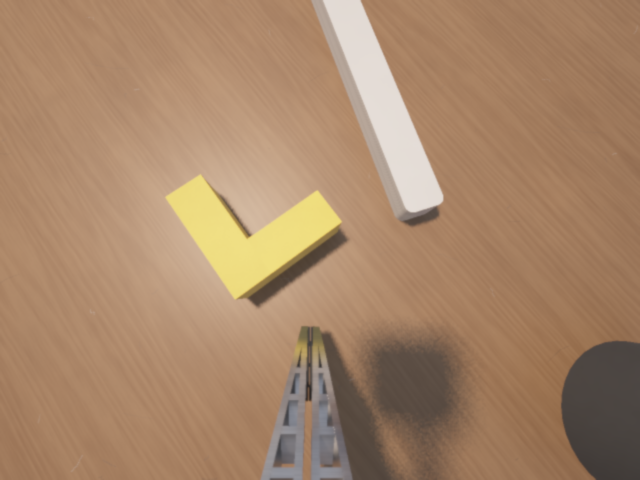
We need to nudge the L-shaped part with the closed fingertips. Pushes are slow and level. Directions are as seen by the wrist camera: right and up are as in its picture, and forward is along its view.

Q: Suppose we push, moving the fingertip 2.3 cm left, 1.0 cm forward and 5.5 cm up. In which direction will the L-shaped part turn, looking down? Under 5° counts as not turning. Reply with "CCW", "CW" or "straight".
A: CCW

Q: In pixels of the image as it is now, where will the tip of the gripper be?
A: [269, 232]

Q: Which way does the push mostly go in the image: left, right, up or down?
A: up
